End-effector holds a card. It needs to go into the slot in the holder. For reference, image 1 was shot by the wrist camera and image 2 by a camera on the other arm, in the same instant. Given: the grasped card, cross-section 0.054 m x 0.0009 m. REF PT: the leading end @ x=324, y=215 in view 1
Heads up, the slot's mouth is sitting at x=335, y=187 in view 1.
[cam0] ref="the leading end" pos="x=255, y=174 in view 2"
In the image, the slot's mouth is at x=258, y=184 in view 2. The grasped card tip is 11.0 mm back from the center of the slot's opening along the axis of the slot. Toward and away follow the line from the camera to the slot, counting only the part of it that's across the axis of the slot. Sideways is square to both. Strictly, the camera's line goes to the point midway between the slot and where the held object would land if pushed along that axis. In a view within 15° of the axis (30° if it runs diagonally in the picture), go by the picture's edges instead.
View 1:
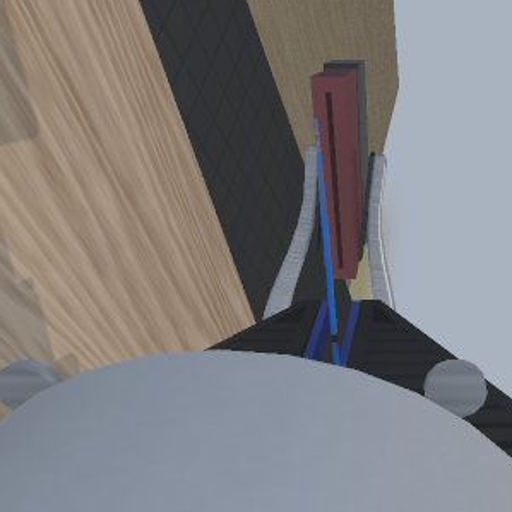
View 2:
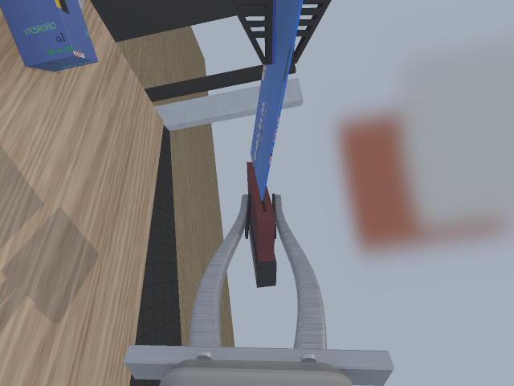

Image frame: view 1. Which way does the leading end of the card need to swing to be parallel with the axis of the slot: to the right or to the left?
right
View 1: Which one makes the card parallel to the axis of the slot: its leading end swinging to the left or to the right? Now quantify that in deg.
right, 9°
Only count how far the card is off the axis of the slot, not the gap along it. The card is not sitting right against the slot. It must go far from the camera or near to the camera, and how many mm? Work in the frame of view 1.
Near to the camera, by 5.6 mm.
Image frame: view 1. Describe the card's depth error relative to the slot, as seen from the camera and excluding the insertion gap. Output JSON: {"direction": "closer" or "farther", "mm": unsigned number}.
{"direction": "farther", "mm": 5.6}
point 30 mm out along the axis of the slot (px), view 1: x=320, y=219
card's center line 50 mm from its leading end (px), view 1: x=330, y=288
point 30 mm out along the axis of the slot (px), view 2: x=257, y=139
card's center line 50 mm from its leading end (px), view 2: x=270, y=84
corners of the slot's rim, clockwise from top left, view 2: x=252, y=164, x=255, y=164, x=266, y=210, x=263, y=211
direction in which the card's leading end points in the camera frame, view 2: [-0.15, 0.82, 0.55]
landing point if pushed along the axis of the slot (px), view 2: x=256, y=189
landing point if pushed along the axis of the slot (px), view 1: x=329, y=204
